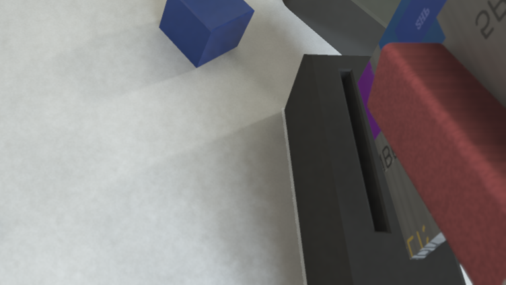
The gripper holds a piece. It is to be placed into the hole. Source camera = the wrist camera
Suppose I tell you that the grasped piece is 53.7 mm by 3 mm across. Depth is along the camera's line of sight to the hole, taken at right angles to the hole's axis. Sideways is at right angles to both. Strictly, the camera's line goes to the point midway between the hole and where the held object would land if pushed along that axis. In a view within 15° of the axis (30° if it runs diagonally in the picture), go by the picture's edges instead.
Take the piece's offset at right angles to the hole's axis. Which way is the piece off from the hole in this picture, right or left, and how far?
Right, 8.0 mm
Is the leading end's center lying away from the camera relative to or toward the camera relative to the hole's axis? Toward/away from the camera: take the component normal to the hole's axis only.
toward
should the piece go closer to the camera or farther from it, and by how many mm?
farther from the camera, 6.4 mm
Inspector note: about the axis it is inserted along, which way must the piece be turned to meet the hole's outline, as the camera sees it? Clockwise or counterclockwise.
clockwise
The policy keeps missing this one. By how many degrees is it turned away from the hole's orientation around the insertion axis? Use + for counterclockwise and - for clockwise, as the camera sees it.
2°
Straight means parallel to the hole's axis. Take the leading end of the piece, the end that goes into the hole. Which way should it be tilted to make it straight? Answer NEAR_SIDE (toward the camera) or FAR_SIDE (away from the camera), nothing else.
FAR_SIDE
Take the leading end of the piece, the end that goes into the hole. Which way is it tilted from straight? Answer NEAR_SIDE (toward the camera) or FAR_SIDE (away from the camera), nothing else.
NEAR_SIDE
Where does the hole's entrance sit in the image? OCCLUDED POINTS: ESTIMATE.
(361, 141)
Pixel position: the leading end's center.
(385, 161)
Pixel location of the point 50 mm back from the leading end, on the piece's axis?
(482, 30)
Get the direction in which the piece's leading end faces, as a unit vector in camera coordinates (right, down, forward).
[-0.03, 0.61, 0.79]
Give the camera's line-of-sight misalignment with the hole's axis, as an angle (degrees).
37°
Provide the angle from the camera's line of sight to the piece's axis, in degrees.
39°
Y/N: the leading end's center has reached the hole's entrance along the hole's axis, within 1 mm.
no
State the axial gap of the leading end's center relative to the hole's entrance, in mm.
6.5 mm
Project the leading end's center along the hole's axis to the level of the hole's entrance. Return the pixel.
(377, 172)
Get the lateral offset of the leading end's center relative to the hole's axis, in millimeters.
10.2 mm
